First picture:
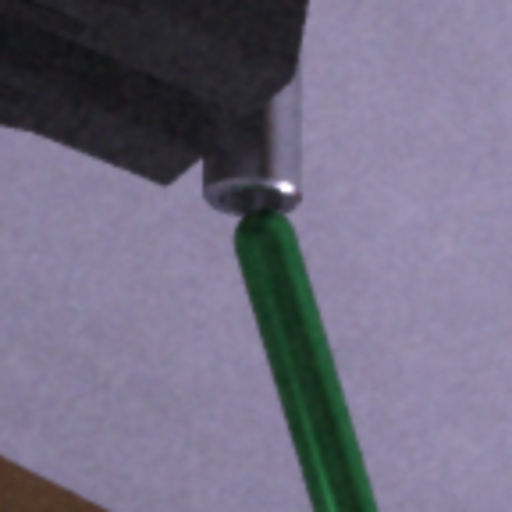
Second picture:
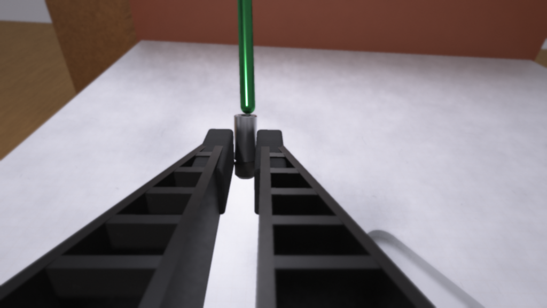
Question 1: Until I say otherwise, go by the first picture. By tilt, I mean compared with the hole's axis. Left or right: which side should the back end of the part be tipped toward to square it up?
Left
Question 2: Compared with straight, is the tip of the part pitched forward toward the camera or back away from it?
The tip is pitched forward toward the camera.
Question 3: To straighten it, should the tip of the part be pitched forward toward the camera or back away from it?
The tip should be pitched back away from the camera.
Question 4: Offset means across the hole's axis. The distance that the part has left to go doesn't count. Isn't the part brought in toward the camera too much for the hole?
No
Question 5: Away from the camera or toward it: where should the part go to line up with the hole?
Toward it
